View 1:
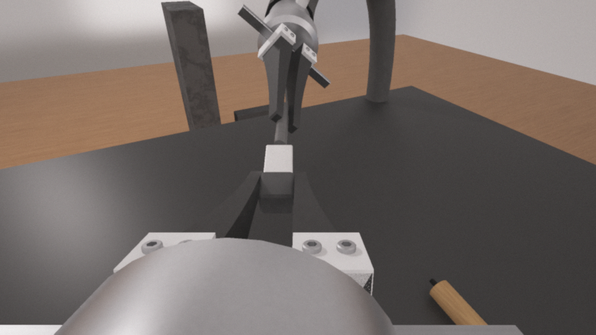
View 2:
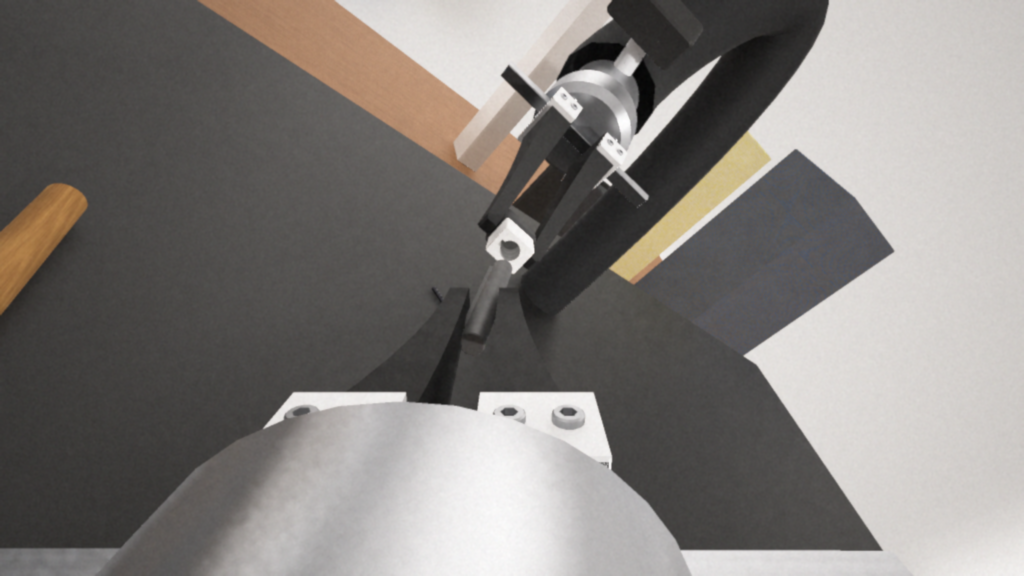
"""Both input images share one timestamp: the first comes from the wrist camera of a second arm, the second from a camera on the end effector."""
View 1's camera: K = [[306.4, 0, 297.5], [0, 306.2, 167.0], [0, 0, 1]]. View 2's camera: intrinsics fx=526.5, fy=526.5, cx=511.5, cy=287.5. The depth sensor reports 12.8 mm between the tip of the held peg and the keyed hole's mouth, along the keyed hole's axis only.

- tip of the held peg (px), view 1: (279, 144)
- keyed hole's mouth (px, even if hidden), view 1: (279, 152)
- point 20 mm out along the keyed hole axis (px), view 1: (281, 132)
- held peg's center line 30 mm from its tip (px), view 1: (282, 123)
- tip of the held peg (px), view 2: (502, 268)
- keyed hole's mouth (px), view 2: (509, 250)
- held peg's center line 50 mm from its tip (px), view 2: (478, 328)
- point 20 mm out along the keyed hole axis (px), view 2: (509, 262)
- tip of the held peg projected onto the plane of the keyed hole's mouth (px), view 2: (503, 260)
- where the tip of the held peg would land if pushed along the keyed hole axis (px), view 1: (278, 158)
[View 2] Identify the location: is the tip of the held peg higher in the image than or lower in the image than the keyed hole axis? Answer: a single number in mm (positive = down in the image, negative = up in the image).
4.1
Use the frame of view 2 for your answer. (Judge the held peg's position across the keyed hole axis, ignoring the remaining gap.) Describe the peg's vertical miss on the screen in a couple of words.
Too far down
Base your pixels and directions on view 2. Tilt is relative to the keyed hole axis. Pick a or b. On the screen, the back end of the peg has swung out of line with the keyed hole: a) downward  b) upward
a
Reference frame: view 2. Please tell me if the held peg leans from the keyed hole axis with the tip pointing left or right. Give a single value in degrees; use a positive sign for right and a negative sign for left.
7
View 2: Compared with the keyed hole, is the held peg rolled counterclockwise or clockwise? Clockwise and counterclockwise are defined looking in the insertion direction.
counterclockwise
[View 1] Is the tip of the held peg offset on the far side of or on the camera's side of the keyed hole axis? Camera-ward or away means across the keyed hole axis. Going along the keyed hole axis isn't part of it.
far side
